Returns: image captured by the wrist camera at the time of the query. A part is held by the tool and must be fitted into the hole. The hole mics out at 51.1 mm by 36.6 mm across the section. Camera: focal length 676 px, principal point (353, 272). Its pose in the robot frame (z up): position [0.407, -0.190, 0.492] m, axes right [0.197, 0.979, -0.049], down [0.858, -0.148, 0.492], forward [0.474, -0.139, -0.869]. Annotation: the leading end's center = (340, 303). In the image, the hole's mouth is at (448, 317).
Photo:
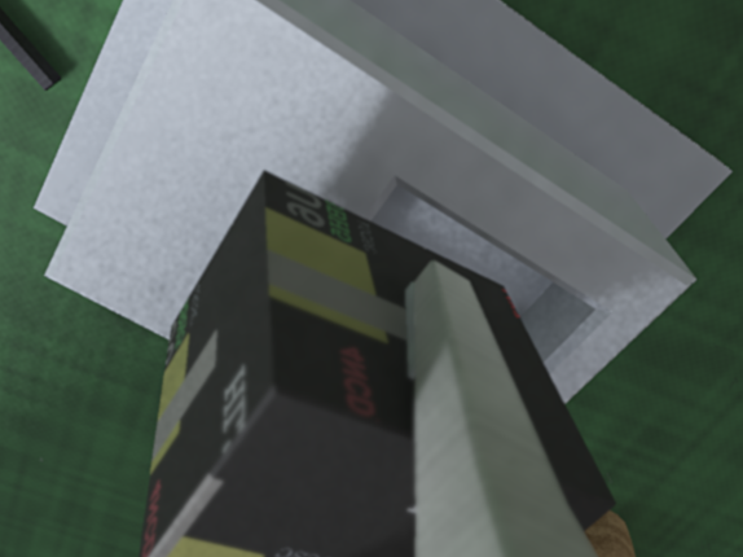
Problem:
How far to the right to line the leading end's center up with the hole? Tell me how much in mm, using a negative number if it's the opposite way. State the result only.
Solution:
21.1

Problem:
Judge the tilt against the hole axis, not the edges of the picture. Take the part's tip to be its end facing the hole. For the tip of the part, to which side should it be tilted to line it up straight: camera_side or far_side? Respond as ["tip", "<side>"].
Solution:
["tip", "far_side"]

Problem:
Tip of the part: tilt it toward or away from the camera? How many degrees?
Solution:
Away, 6°

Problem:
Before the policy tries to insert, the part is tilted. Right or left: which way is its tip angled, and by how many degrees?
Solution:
Left, 10 degrees

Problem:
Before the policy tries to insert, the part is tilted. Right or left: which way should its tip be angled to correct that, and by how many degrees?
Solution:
Right, 10 degrees

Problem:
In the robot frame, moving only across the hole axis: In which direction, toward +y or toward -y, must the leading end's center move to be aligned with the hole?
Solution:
+y

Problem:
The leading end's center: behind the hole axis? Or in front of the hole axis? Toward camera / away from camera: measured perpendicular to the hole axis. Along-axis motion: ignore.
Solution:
In front

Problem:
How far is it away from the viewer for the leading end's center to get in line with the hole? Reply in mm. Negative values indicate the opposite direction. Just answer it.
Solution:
14.8

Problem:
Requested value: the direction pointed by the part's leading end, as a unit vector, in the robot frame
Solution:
[-0.14, -0.15, -0.98]

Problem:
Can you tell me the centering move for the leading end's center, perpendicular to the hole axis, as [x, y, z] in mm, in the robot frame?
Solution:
[17.8, 18.6, 0.0]

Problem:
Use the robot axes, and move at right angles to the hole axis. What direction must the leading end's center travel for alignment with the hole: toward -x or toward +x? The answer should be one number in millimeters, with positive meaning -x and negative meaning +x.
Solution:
-17.8
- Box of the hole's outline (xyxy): [301, 188, 598, 423]
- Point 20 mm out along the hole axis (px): (455, 375)
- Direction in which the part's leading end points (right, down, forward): [-0.13, -0.58, 0.81]
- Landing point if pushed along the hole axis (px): (345, 257)
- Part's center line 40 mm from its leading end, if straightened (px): (319, 467)
